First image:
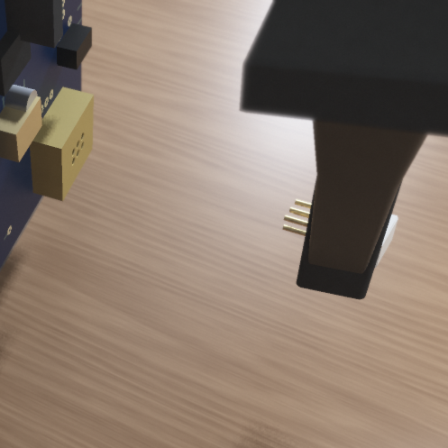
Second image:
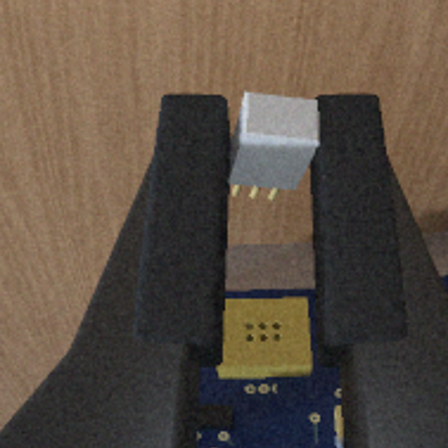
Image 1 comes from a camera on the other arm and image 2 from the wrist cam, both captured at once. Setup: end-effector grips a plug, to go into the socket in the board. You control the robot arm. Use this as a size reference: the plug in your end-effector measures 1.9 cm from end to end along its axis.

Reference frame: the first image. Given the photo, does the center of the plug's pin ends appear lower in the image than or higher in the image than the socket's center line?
lower
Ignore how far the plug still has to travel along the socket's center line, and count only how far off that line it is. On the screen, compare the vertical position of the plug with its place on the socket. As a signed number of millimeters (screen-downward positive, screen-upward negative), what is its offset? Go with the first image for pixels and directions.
+1.6 mm
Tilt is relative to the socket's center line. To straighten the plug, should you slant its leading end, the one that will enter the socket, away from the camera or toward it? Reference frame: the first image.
toward
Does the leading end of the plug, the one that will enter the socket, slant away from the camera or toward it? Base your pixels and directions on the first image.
away
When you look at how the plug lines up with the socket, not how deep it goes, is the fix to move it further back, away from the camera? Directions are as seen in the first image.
No
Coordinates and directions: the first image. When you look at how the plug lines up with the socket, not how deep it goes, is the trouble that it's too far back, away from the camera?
Yes
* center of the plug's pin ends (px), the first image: [289, 214]
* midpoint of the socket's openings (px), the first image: [78, 148]
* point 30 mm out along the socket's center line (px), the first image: [215, 185]
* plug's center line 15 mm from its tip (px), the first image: [365, 236]
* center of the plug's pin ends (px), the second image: [254, 187]
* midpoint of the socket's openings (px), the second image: [263, 331]
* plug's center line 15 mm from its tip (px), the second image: [275, 133]
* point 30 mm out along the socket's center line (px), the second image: [260, 258]
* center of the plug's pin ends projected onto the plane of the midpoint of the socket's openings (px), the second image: [260, 319]
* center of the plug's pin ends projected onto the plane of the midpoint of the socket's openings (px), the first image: [78, 156]
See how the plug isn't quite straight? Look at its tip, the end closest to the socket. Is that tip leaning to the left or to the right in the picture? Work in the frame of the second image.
Left
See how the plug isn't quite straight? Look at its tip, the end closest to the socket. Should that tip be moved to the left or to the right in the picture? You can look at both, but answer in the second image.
Right
